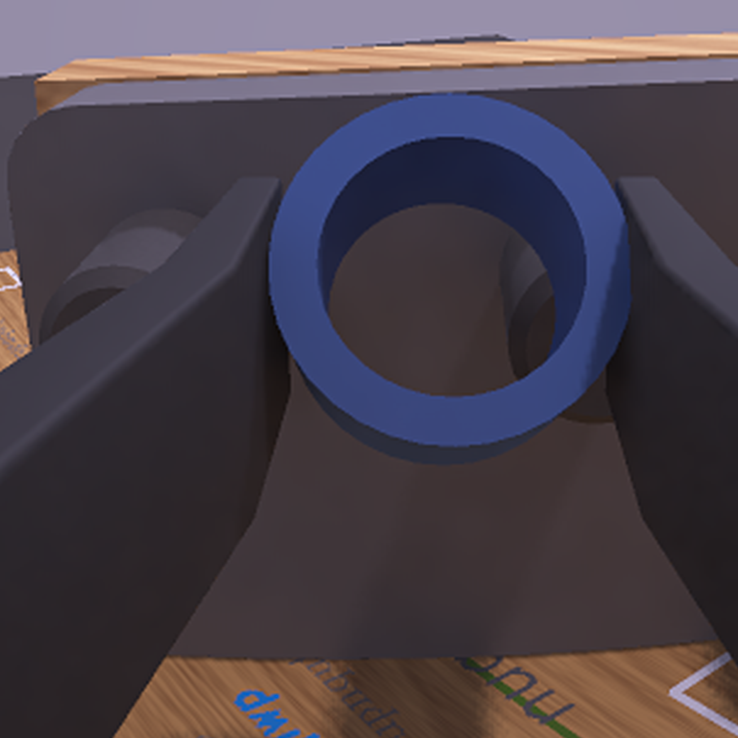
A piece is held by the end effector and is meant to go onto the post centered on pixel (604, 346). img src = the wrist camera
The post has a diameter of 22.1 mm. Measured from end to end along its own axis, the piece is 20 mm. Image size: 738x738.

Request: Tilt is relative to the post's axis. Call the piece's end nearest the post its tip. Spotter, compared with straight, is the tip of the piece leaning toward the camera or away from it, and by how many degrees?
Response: Away from the camera, 33°
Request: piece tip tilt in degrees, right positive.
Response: -8
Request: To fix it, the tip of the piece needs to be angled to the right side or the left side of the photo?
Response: It needs to be angled to the right side.
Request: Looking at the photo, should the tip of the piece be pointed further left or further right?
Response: It should be pointed further right.
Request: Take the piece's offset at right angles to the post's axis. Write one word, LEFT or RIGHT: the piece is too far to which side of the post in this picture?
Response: LEFT
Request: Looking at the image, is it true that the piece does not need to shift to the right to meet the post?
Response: No
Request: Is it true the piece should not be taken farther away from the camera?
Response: No
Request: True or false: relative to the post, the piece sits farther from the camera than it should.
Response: False
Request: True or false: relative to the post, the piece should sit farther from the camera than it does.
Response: True
